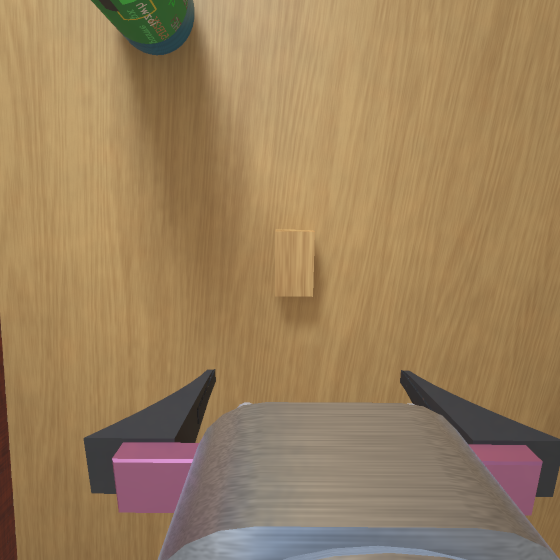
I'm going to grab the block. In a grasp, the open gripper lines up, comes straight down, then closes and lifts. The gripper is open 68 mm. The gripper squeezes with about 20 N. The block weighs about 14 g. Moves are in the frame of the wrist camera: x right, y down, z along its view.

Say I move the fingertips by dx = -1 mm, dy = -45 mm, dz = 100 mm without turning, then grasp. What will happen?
The fingers miss it, and close on air.

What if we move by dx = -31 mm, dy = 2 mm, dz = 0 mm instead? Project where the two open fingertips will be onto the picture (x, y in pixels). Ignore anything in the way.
[132, 380] and [317, 381]

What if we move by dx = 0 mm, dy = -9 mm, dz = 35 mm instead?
[230, 335] and [372, 336]
